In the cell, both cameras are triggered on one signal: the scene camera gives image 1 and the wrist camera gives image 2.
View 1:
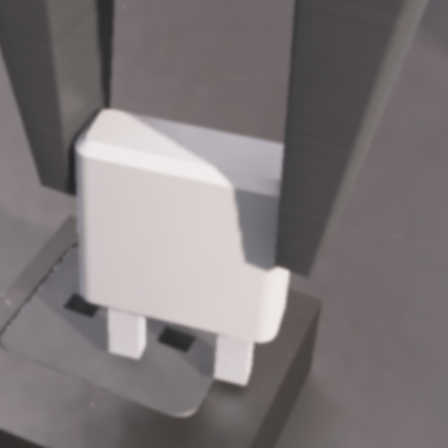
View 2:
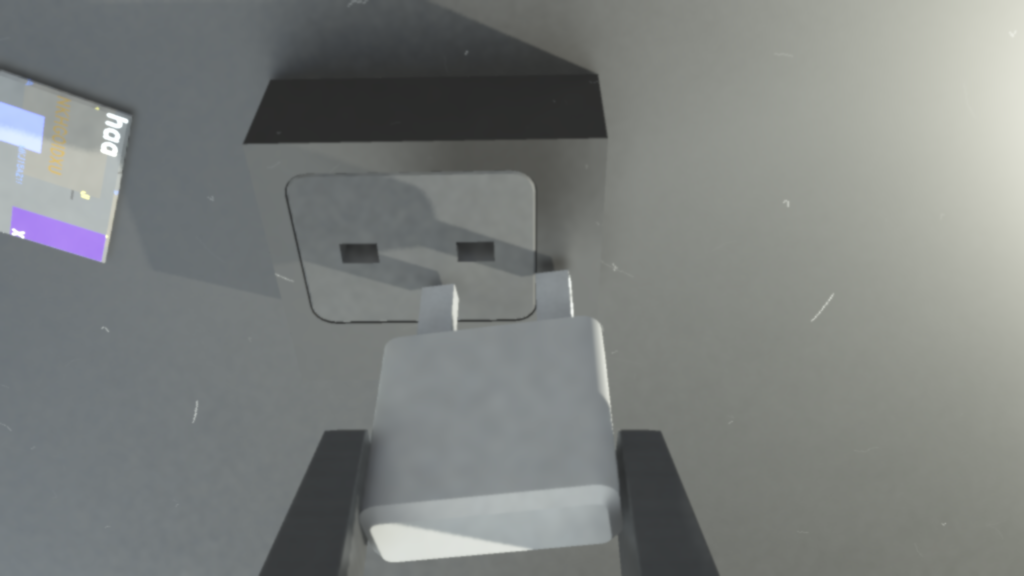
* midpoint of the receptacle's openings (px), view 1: (128, 322)
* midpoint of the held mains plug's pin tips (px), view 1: (179, 362)
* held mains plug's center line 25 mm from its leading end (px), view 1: (183, 272)
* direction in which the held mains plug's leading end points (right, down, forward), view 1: [-0.05, 0.80, 0.60]
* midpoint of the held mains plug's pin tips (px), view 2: (496, 284)
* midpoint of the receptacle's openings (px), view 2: (417, 252)
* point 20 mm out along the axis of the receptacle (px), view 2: (408, 325)
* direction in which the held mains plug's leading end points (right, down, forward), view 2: [0.00, -0.66, 0.75]
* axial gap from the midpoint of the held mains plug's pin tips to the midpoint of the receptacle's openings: 1.8 mm
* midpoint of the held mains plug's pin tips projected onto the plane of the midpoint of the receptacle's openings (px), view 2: (496, 278)
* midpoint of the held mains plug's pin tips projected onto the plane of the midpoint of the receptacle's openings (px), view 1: (178, 368)
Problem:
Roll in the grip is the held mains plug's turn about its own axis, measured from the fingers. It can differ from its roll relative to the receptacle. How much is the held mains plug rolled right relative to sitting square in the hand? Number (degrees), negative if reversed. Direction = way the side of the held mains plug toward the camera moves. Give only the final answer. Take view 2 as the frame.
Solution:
-9
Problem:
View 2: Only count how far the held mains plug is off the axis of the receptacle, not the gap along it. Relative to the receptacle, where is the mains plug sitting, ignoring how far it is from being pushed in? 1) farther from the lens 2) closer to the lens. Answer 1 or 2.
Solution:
1
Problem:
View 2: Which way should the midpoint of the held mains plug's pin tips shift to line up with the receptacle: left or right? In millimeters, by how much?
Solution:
15.4 mm left
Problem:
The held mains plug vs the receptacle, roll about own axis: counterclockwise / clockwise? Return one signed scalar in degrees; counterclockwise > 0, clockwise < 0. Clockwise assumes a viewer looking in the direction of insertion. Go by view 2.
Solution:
8
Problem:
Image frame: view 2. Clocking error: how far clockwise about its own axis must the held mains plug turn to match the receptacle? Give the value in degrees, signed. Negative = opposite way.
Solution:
8
